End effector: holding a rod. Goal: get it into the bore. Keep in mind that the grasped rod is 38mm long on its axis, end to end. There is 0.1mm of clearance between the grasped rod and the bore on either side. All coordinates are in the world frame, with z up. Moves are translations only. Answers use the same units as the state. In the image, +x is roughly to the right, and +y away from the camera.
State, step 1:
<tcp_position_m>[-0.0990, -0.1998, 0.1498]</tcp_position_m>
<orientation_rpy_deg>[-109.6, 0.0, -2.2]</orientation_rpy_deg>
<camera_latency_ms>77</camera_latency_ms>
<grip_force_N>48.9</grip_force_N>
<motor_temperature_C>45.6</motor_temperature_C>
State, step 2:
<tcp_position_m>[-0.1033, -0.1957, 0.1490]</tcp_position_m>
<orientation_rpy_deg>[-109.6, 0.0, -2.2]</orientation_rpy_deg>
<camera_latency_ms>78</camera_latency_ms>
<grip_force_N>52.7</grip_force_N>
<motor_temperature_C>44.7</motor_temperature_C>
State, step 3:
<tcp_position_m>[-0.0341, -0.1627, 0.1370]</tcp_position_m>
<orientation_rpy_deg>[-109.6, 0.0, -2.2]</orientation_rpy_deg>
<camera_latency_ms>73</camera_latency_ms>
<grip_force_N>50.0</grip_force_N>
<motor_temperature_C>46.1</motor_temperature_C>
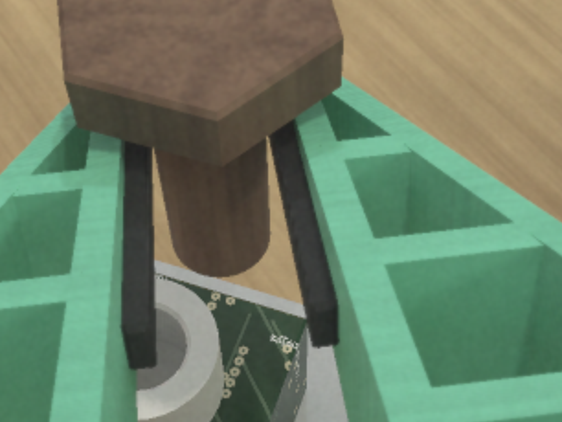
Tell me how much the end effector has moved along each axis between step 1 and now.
[0.0649, 0.0371, -0.0128]
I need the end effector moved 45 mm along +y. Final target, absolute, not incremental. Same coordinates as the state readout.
[-0.0341, -0.1177, 0.1370]
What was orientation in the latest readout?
[-109.6, 0.0, -2.2]
